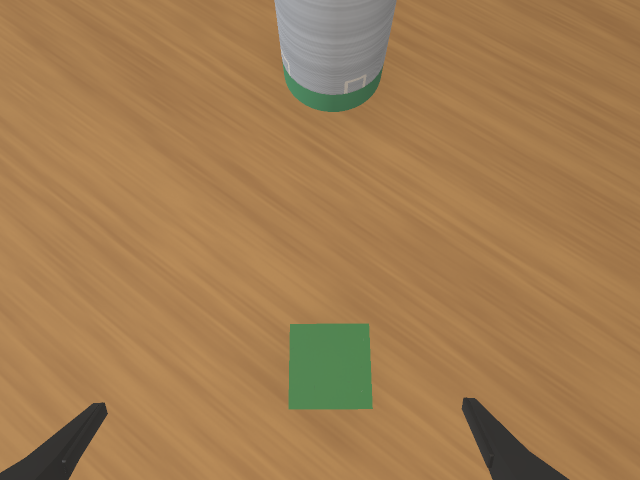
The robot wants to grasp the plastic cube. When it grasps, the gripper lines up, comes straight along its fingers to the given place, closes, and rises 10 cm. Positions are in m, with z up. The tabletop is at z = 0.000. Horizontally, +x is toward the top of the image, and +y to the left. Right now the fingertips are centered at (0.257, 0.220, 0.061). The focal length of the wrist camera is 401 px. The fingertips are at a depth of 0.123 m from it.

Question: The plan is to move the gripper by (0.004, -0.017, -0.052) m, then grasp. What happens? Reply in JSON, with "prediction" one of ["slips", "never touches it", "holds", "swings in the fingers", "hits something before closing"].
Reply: {"prediction": "holds"}
